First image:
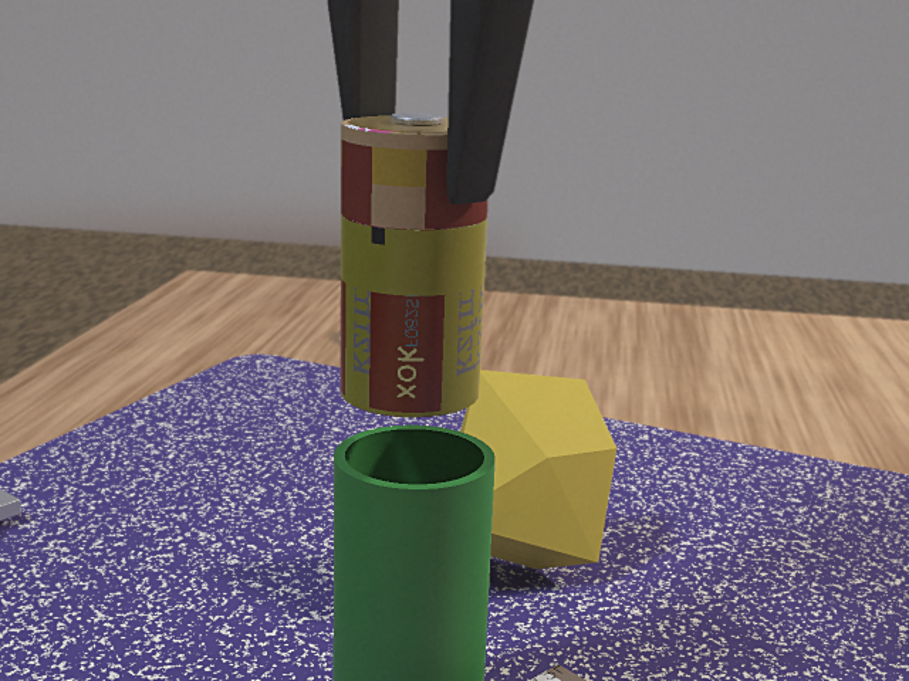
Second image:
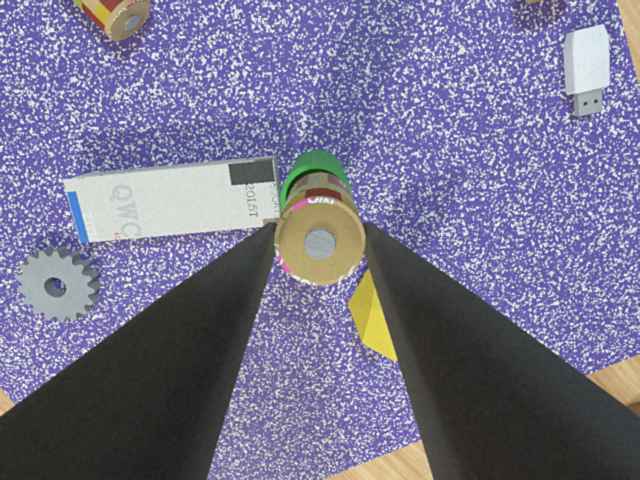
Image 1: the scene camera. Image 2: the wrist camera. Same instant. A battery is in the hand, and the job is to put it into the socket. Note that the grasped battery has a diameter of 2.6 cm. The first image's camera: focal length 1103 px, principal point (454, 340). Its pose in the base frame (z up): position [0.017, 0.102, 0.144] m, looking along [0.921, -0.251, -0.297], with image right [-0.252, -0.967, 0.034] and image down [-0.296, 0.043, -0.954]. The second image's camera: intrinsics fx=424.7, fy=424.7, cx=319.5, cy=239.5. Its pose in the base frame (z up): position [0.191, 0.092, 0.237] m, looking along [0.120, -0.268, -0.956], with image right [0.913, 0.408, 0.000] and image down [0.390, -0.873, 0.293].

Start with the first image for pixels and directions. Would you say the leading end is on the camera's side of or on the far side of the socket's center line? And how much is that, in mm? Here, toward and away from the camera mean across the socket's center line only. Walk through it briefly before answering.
Leading end at (409, 393), socket at (414, 455)
Gap along the axis ≈ 12.0 mm
Pushed straight in, it lands at (408, 452)
Its miss has a component of 2.4 px away from the camera
Scale that way ≈ 2.09 px/mm
Offset = 2.4 / 2.09 = 1.1 mm
Answer: 1.1 mm to the far side
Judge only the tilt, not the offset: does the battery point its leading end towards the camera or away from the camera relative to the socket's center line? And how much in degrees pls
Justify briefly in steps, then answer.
If it were straight, the battery would be seen about 70° from end-on
It's seen about 70° from end-on
Its rear end leans 70 - 70 = 0°
Answer: 0°
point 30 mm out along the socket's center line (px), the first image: (418, 302)
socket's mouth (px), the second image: (316, 199)
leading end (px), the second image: (320, 205)
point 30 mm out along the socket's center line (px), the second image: (315, 217)
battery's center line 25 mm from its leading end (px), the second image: (320, 221)
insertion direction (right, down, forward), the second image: [0.00, -0.29, 0.96]
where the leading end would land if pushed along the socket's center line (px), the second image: (320, 199)
